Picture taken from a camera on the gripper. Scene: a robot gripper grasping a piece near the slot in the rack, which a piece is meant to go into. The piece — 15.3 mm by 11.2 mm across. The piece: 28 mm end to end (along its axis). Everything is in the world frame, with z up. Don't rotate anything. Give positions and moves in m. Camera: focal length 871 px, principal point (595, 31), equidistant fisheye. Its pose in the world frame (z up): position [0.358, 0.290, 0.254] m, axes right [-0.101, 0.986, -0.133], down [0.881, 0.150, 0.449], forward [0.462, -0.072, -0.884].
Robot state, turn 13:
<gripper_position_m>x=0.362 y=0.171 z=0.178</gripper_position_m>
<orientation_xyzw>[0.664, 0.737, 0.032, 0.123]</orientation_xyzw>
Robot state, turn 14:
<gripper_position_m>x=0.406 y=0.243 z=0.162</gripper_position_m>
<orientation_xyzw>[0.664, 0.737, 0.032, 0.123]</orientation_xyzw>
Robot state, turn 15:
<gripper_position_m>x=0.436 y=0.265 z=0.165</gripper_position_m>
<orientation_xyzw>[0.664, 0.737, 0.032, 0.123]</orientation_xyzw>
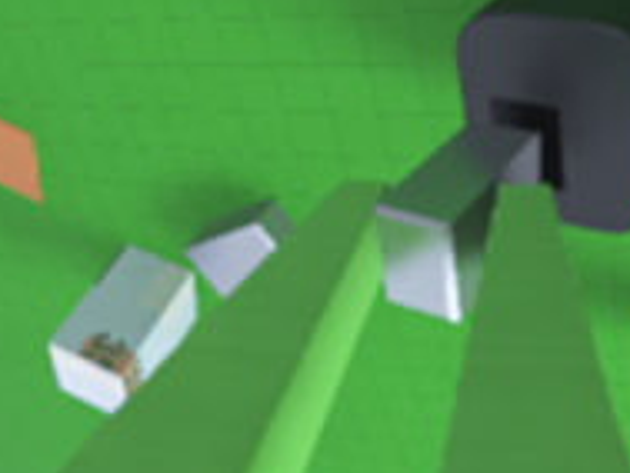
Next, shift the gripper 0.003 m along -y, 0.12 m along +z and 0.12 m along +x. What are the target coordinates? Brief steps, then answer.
Now at x=0.436 y=0.265 z=0.165
Move by x=0.120 y=-0.003 z=0.120
x: 0.436 + 0.120 = 0.556
y: 0.265 - 0.003 = 0.262
z: 0.165 + 0.120 = 0.285
Final answer: x=0.556 y=0.262 z=0.285

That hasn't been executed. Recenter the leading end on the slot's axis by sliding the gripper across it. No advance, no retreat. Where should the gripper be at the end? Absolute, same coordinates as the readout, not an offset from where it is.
x=0.437 y=0.265 z=0.165
